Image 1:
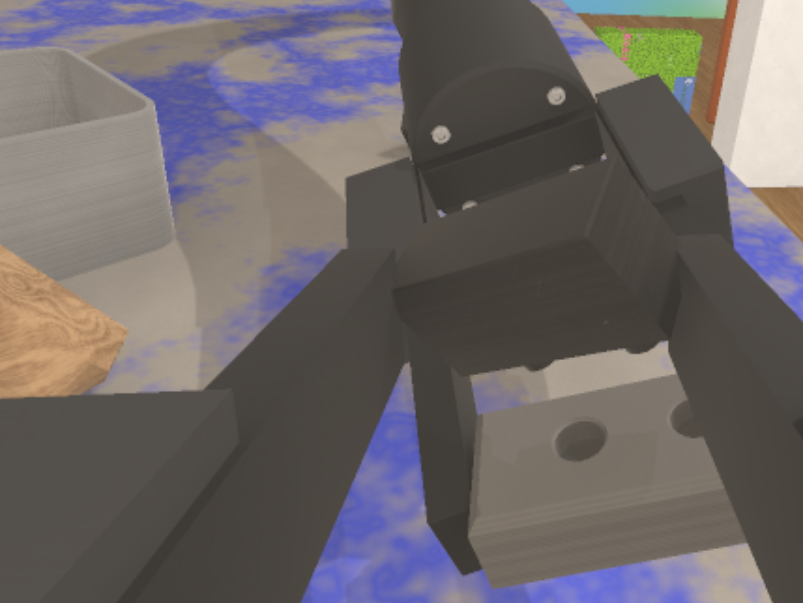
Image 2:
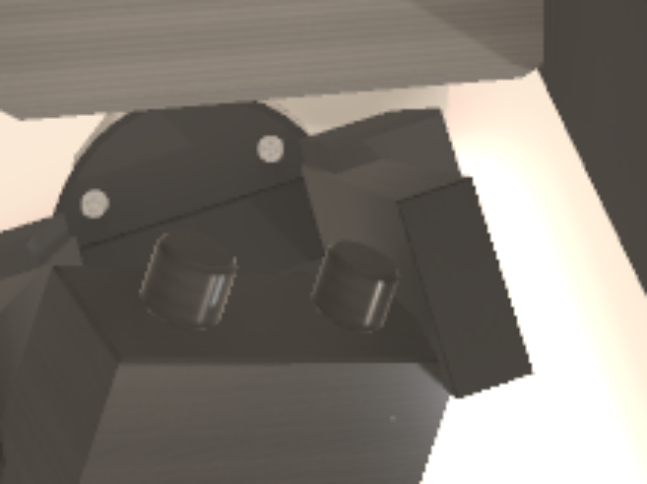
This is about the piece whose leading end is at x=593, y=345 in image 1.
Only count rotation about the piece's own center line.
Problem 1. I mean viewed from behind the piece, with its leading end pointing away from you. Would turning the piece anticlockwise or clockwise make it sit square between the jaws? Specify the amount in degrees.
22° anticlockwise

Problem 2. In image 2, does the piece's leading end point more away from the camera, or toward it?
Toward

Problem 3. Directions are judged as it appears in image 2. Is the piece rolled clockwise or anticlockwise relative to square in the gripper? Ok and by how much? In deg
22° anticlockwise
